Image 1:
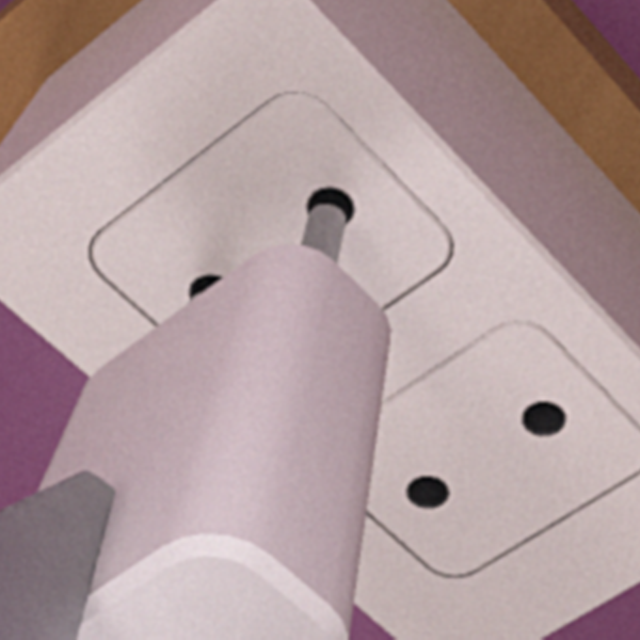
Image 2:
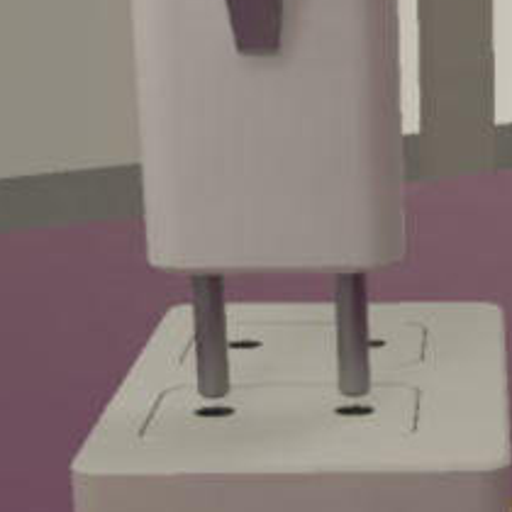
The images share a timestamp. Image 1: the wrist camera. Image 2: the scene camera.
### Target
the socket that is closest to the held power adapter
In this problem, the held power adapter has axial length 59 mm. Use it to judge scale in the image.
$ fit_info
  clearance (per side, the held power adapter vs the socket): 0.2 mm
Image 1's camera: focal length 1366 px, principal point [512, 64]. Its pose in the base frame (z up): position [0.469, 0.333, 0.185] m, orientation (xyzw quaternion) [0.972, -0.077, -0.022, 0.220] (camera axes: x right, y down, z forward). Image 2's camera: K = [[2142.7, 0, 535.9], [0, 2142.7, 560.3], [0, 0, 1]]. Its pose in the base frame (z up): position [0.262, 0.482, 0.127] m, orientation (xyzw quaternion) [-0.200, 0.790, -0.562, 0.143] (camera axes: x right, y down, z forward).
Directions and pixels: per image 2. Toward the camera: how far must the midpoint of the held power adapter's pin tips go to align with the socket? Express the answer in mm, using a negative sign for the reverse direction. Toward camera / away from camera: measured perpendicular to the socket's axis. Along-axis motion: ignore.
-0.1
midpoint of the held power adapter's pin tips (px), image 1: [266, 263]
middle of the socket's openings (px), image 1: [270, 251]
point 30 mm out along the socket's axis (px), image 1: [218, 423]
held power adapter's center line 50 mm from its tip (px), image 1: [164, 604]
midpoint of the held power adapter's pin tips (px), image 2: [284, 394]
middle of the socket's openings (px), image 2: [284, 411]
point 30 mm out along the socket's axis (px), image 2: [275, 190]
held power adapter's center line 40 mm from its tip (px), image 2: [270, 94]
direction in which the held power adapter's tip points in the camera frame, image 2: [0.01, 0.94, 0.33]
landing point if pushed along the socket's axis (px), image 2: [285, 411]
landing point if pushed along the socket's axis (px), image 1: [269, 251]
